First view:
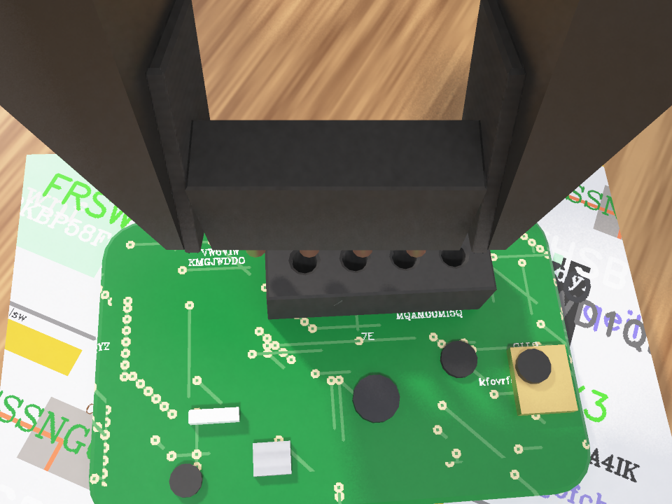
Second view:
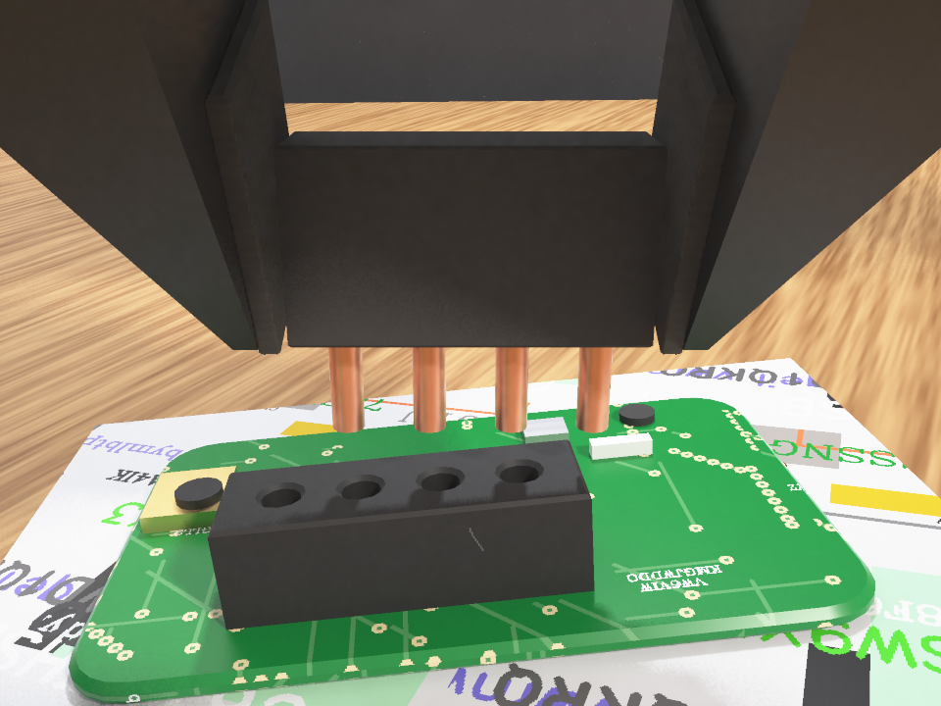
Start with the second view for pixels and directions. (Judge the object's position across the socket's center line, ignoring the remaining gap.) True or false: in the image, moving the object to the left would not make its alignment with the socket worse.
True

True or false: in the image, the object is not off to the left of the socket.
True

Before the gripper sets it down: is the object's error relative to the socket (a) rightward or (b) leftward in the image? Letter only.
a

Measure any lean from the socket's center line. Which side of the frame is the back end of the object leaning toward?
Right

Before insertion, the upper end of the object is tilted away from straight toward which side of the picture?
Right

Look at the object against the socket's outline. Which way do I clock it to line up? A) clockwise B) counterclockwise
B
